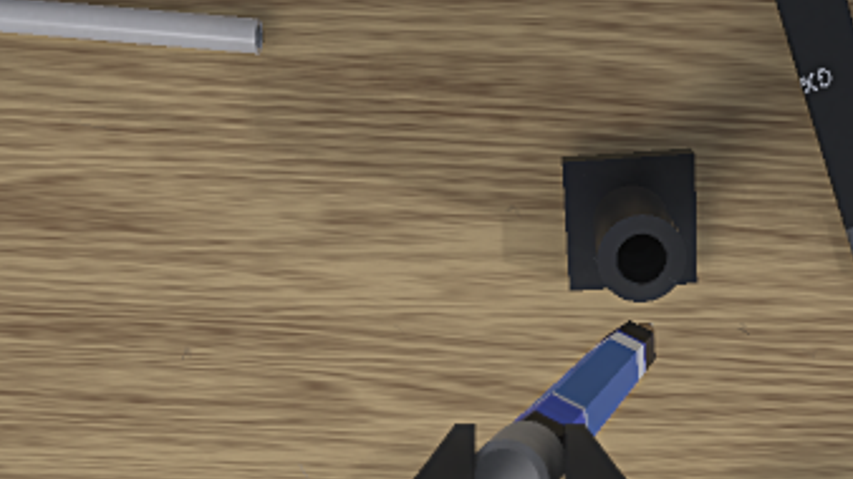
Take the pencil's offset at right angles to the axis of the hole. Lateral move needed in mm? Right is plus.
-2 mm
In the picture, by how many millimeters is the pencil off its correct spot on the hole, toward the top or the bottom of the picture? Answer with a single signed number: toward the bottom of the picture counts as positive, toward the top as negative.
+12 mm
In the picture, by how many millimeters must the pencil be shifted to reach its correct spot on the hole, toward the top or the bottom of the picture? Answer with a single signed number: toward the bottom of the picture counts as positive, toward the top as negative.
-12 mm
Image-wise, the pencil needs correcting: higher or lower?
Higher
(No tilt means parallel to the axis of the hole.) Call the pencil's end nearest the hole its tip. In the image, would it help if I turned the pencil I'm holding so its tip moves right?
No
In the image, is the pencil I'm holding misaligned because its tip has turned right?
Yes
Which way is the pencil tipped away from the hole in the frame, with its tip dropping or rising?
dropping
